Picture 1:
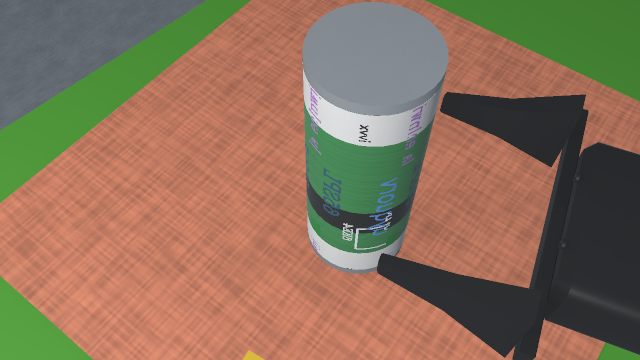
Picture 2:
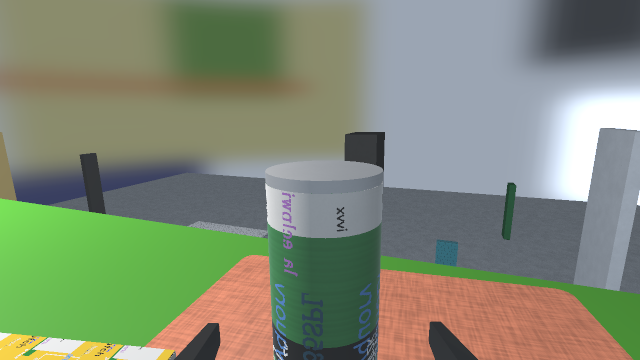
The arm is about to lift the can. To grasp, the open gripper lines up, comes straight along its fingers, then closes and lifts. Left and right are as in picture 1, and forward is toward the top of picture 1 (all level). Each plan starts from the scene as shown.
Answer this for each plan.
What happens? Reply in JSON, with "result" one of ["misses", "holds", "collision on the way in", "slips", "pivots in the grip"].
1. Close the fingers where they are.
{"result": "slips"}
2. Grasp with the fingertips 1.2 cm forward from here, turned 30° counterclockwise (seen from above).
{"result": "slips"}
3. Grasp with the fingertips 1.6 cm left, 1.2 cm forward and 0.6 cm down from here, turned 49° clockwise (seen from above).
{"result": "holds"}
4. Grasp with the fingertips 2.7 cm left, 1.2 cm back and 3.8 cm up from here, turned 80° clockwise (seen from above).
{"result": "slips"}
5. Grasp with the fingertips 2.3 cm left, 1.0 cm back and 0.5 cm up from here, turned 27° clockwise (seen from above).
{"result": "slips"}
